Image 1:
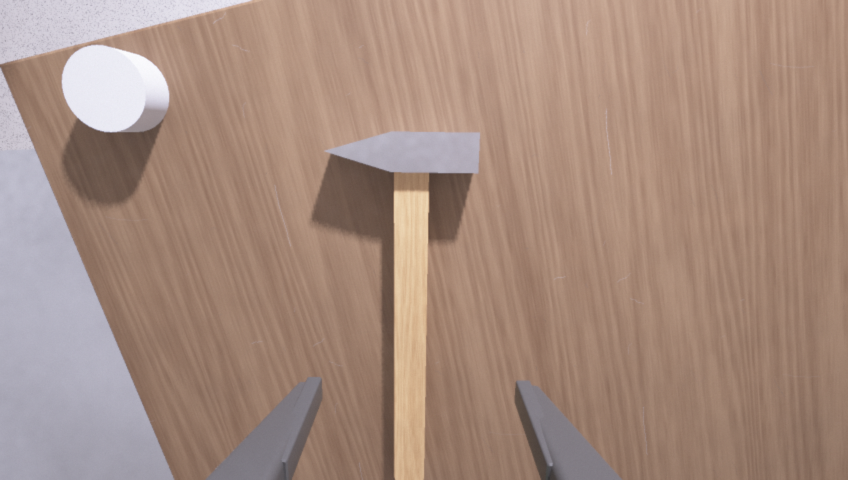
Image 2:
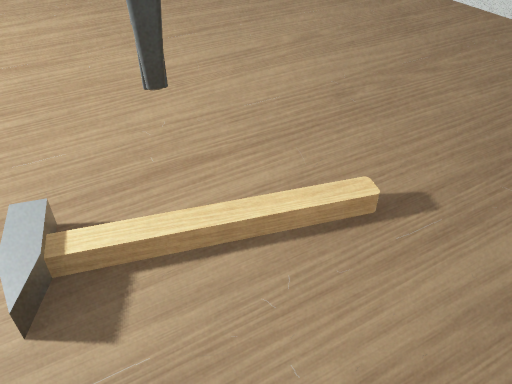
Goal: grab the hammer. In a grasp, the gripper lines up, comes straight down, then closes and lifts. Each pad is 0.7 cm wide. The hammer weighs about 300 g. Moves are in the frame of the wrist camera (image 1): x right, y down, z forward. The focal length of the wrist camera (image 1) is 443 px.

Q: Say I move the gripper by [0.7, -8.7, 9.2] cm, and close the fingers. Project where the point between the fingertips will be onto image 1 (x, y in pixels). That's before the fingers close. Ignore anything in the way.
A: [432, 187]

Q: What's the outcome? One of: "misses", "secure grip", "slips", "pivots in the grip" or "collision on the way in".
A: secure grip
